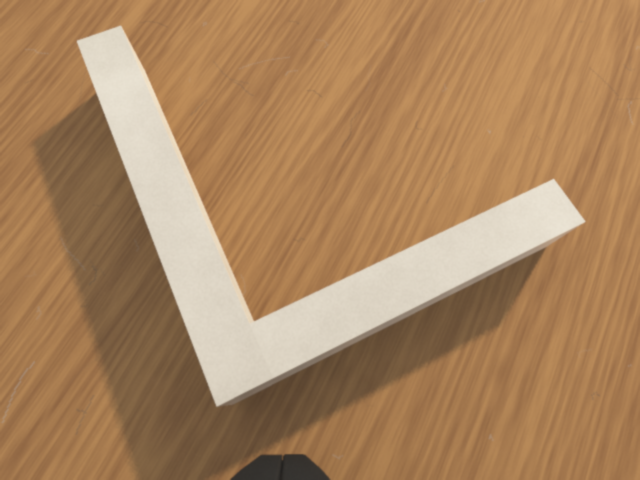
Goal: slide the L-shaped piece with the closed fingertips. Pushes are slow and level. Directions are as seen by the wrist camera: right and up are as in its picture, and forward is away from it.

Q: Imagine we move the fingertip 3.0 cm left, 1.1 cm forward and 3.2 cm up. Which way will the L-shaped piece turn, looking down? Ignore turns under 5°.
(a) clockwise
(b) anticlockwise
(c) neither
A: a

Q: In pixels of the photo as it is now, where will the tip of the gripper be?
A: (194, 344)

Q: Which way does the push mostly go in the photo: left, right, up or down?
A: up

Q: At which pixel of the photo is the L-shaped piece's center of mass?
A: (275, 235)
